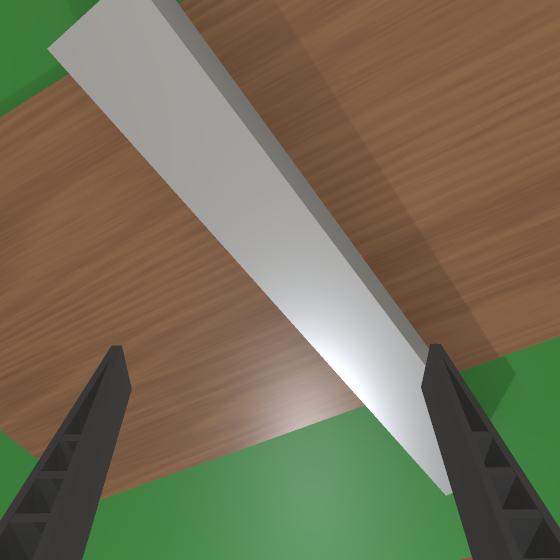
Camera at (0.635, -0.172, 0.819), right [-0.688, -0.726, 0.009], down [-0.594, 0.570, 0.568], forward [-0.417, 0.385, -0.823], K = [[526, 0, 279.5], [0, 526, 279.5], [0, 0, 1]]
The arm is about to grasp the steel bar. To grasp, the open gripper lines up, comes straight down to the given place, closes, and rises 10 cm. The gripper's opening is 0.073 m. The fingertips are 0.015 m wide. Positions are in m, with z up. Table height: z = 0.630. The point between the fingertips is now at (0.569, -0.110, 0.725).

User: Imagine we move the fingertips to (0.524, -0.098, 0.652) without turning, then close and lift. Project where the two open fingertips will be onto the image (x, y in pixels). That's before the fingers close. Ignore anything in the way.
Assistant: (242, 313) and (423, 312)

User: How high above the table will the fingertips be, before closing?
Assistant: 0.022 m

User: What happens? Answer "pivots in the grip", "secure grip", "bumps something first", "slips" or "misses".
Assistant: slips
